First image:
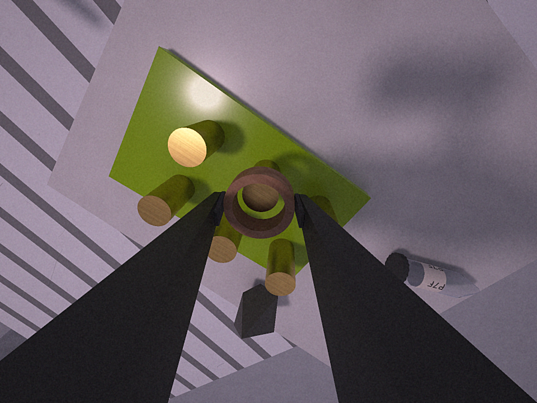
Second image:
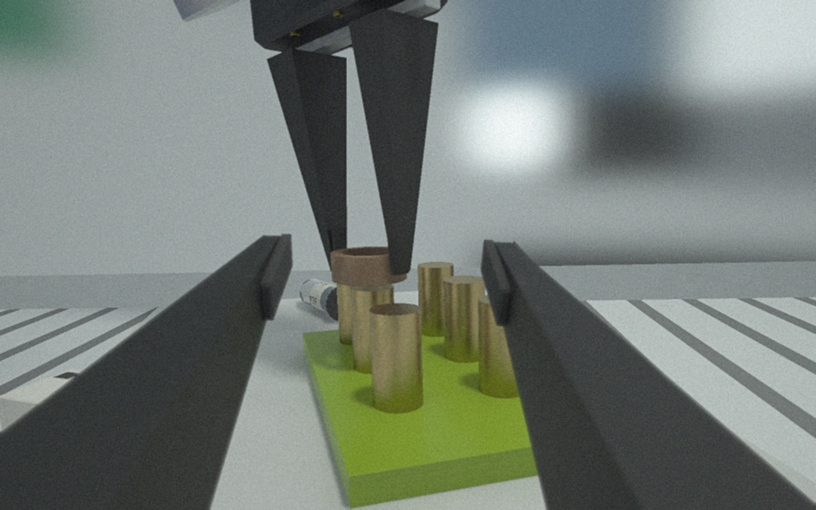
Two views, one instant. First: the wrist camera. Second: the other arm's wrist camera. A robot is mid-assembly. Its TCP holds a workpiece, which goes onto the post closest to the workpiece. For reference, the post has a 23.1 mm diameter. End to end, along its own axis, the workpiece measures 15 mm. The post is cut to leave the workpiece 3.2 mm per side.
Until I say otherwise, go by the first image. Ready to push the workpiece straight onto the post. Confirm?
Yes. It's lined up and straight, so push it straight on.
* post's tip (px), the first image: (260, 195)
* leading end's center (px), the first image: (261, 197)
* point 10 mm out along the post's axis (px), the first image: (258, 202)
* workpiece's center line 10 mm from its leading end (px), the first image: (259, 204)
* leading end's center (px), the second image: (369, 278)
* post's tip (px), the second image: (371, 286)
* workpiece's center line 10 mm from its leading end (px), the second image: (369, 260)
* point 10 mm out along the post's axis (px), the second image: (371, 268)
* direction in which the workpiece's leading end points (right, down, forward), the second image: [0.02, 0.99, 0.15]
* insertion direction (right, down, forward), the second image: [0.03, 0.99, 0.15]
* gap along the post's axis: 4.2 mm
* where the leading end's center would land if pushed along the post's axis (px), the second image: (369, 286)
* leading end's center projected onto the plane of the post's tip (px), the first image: (262, 195)
